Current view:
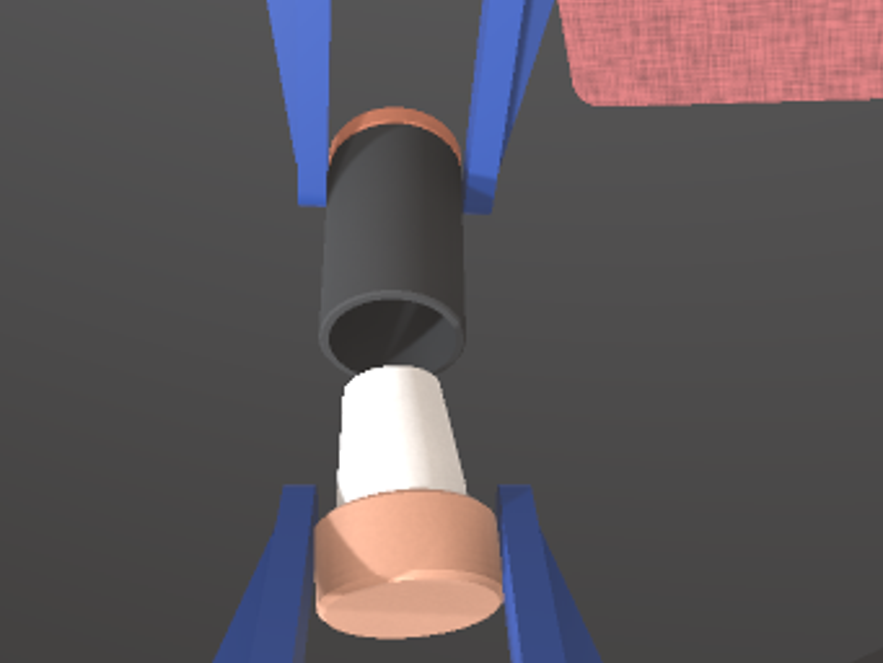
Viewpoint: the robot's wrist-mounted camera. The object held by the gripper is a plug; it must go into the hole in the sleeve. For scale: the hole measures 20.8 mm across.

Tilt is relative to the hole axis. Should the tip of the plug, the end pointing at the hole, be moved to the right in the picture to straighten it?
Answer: Yes
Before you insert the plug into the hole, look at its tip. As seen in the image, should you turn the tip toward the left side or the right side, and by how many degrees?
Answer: The right side, 5.2 degrees
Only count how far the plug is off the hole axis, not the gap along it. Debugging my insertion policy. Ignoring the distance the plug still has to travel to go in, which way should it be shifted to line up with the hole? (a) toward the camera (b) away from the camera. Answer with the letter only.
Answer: a
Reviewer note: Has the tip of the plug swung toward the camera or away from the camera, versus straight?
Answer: The tip has swung 5.9° toward the camera.
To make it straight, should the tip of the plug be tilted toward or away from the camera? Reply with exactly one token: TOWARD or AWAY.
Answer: AWAY
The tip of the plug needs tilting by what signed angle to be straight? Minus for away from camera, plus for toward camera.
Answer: -5.9°
